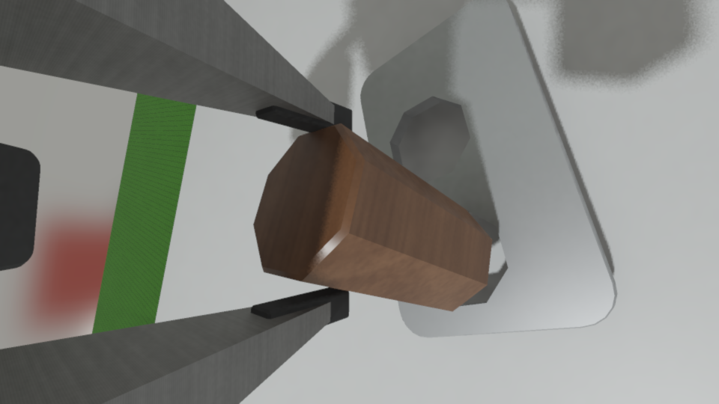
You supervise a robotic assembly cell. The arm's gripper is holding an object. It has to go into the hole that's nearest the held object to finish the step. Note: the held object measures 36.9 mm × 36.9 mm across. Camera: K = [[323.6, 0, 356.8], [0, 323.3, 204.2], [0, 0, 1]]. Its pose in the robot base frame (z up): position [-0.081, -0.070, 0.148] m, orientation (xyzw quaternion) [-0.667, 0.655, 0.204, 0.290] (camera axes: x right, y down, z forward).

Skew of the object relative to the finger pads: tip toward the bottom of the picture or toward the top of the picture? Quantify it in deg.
Down, 16.7°

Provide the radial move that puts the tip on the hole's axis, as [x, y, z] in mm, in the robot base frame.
[0.0, 0.1, 0.0]

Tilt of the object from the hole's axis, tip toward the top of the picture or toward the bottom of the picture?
Down

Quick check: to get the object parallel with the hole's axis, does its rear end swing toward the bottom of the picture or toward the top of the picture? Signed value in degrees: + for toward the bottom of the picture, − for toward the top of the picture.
11.9

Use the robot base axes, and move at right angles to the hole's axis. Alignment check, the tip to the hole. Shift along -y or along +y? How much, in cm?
+y, 0.01 cm

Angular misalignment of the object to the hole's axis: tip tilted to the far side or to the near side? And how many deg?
Near side, 2.3°

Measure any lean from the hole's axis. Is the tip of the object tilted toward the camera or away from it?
toward
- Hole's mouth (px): (455, 257)
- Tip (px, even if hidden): (442, 257)
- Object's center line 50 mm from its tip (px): (351, 219)
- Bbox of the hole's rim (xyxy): [413, 209, 506, 306]
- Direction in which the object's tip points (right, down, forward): [0.67, 0.32, 0.67]
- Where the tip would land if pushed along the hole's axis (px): (455, 257)
